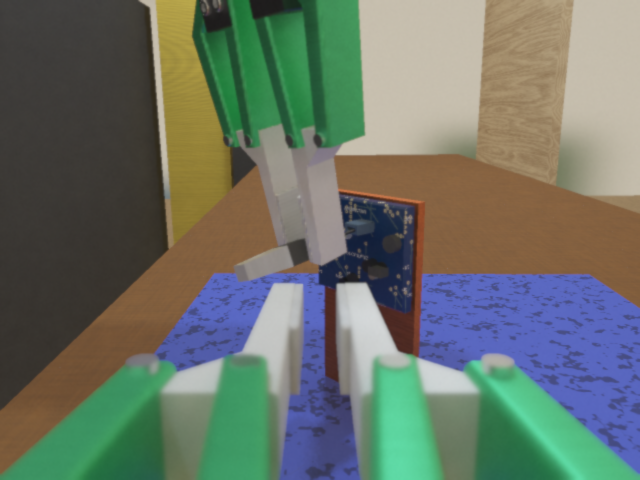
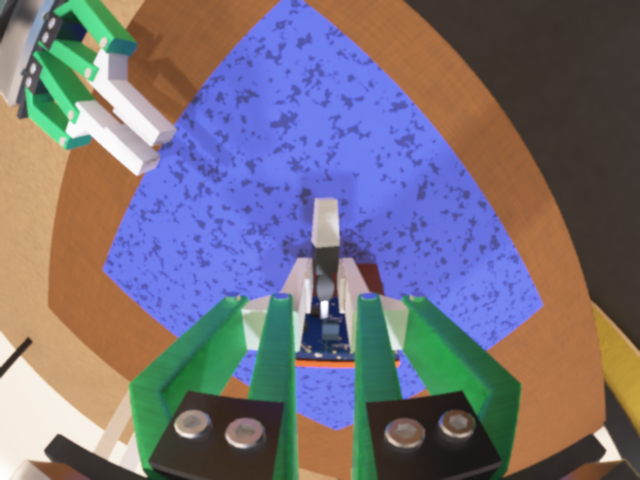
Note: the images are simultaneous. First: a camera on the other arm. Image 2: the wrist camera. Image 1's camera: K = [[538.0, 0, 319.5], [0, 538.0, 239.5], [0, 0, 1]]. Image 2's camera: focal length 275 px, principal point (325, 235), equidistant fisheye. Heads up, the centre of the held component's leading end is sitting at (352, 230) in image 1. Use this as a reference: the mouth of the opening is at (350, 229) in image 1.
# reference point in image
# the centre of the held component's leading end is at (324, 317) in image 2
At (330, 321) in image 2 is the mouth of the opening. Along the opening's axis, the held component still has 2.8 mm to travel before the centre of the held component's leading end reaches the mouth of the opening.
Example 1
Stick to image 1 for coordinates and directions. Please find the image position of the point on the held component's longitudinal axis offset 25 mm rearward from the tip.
(309, 247)
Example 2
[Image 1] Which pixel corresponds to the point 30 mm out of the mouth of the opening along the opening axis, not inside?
(299, 240)
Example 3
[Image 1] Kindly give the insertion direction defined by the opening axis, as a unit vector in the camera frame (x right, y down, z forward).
[0.74, -0.17, 0.65]
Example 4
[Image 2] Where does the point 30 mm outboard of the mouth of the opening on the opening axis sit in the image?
(332, 271)
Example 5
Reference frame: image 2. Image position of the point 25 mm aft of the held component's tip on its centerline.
(324, 272)
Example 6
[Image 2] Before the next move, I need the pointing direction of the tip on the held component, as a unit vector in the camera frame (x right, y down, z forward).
[-0.02, 0.96, 0.29]
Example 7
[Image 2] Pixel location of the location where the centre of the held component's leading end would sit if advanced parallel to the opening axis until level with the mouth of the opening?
(324, 321)
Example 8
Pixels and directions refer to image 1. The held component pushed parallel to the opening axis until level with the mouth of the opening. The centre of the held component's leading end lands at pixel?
(356, 229)
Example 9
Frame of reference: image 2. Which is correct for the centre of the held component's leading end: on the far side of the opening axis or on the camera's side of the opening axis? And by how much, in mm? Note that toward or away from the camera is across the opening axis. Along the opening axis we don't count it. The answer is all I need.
0 mm
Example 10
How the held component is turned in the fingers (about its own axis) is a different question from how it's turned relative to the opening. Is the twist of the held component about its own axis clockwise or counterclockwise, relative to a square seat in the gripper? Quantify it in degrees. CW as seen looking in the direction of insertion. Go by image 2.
15.8° counterclockwise
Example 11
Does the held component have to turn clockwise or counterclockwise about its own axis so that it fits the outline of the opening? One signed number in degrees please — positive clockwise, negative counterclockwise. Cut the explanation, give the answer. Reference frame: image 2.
18.1
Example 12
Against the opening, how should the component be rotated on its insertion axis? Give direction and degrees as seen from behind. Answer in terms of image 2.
Clockwise 18.1°
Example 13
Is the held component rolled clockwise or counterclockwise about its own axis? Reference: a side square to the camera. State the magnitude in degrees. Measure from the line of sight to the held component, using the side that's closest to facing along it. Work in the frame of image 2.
Can't tell exactly from this view: probably between 10.0° clockwise and 29.0° counterclockwise. I'd look again from closer, or from another side.
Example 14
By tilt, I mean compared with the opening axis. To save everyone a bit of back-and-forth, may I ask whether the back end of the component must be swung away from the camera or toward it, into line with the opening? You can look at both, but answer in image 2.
Toward
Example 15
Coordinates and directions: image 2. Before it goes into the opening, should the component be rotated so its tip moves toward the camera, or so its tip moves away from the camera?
It should be rotated so its tip moves away from the camera.
